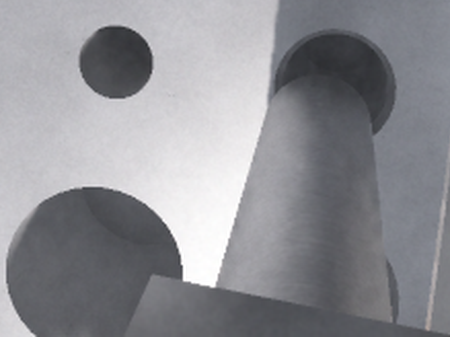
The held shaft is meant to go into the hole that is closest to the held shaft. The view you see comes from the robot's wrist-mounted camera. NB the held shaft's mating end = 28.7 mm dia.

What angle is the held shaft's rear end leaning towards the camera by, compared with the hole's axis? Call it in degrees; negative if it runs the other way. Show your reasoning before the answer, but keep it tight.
Tip at (317,125)
50 mm back along its center line: (304,265)
If it were straight, that would be at (299,282)
The difference has a component of 16.4 px nearer to the camera
At about 5.48 px/mm, that's 16.4 / 5.48 = 3.0 mm
Its rear end leans asin(3.0 / 50) = 3° that way, so its tip points further from the camera
Answer: 3
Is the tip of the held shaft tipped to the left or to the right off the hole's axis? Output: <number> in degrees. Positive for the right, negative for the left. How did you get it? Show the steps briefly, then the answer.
Tip at (317,125)
50 mm back along its center line: (304,265)
If it were straight, that would be at (299,282)
The difference has a component of 3.7 px to the right
At about 5.67 px/mm, that's 3.7 / 5.67 = 0.7 mm
Its rear end leans asin(0.7 / 50) = 1° that way, so its tip points to the left
Answer: -1
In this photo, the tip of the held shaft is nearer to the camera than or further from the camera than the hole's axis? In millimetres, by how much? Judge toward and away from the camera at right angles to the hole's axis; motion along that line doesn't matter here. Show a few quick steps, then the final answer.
Tip at (317,125), hole at (334,89)
Gap along the axis ≈ 0.9 mm
Pushed straight in, it lands at (318,123)
Its miss has a component of 35.4 px further from the camera
Scale that way ≈ 3.64 px/mm
Offset = 35.4 / 3.64 = 9.7 mm
Answer: 9.7 mm further
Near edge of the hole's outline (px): (339,36)
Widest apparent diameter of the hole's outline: 107 px
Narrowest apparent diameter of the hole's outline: 104 px
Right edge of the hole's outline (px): (388,94)
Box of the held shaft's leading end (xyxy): [272, 78, 363, 171]
